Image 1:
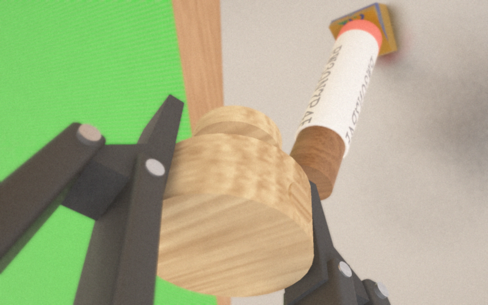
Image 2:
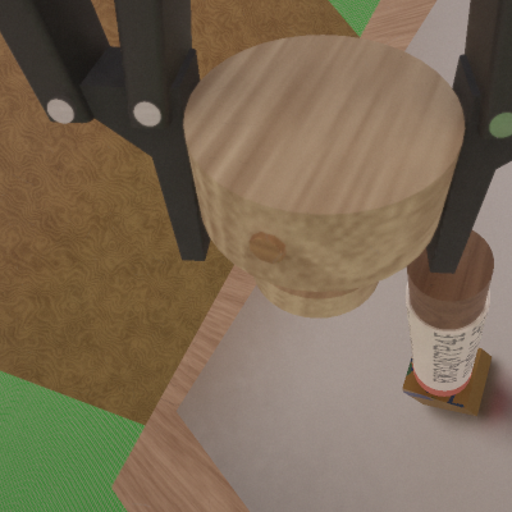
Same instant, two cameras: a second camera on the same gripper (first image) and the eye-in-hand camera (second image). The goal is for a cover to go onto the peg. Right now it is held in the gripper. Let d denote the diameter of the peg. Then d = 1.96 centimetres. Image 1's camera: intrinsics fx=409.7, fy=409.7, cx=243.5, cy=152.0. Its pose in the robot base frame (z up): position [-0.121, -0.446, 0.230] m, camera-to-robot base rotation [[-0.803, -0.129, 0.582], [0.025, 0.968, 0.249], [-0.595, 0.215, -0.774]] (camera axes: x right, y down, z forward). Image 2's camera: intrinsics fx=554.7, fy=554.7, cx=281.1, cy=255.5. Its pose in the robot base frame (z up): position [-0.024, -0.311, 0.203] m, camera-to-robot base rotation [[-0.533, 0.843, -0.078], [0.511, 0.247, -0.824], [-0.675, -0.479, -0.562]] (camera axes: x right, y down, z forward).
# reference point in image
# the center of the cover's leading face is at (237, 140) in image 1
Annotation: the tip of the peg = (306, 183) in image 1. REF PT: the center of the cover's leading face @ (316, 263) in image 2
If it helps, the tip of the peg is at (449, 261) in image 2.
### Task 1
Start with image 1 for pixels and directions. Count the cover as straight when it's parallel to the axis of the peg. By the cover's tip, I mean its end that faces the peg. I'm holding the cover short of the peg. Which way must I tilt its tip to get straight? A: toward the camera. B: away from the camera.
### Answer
A
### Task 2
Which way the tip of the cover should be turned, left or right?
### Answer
It should be turned to the right.
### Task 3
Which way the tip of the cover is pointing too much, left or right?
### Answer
It points too much to the left.
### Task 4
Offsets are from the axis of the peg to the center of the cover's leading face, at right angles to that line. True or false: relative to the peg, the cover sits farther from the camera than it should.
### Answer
False
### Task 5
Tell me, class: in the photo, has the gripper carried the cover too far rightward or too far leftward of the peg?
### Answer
It has carried it too far leftward.
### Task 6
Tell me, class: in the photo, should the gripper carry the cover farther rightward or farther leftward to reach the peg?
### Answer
It should carry it farther rightward.
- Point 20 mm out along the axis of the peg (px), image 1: (289, 227)
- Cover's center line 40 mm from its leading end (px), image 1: (223, 239)
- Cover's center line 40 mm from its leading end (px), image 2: (321, 130)
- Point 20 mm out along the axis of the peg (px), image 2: (452, 221)
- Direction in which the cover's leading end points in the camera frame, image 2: [0.03, 0.61, 0.79]
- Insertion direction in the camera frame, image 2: [0.24, 0.42, 0.88]
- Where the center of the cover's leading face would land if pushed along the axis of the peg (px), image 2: (319, 271)
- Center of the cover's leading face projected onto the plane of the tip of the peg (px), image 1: (242, 131)
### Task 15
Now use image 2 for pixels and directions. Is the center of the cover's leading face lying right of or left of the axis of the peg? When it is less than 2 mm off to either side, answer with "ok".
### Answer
Left
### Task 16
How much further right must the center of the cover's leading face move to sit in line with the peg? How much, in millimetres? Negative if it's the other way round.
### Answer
30.3
